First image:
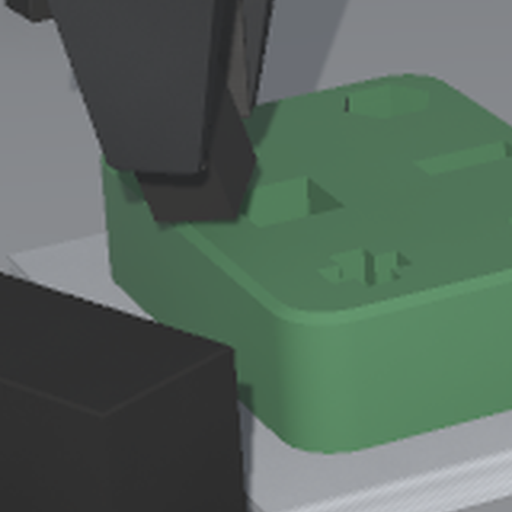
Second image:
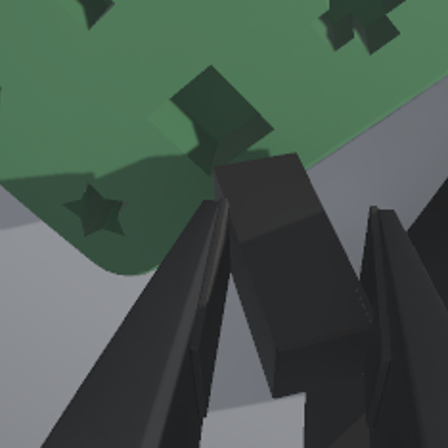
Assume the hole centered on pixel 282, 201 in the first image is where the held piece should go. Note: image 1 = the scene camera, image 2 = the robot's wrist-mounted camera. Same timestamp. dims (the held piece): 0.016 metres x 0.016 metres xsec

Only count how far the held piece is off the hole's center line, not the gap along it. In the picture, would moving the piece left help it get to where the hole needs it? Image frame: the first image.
No
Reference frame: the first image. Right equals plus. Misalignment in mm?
-13.8 mm
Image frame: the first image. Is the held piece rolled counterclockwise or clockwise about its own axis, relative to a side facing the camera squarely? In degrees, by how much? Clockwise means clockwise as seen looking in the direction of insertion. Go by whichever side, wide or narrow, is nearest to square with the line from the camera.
30 deg clockwise
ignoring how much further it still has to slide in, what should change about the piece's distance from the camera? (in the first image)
make it farther
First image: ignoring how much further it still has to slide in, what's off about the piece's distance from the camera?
it's too close
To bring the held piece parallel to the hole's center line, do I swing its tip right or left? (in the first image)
left
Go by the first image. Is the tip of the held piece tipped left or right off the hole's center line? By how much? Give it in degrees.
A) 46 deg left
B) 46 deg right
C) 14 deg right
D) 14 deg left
C
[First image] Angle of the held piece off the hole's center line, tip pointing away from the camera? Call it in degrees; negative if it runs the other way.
17
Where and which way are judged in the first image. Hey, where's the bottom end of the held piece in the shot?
[207, 193]
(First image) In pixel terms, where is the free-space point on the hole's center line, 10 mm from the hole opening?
[279, 151]
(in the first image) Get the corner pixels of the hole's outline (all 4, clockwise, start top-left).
[220, 196], [306, 176], [346, 206], [258, 227]
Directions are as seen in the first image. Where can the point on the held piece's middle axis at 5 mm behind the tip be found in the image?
[199, 173]
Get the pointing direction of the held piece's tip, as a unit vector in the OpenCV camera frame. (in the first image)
[0.27, 0.74, 0.61]
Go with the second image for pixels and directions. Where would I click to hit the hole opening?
[210, 123]
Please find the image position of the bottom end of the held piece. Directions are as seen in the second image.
[254, 188]
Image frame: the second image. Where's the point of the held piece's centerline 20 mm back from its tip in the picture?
[284, 265]
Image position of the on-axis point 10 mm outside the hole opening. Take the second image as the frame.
[201, 151]
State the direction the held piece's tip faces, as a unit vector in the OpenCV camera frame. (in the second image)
[-0.29, -0.65, 0.71]
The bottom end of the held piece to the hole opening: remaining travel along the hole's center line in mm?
4.7 mm
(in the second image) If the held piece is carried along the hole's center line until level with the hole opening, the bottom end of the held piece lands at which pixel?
[256, 174]
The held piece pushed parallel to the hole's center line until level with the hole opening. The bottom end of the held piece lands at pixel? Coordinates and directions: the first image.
[209, 216]
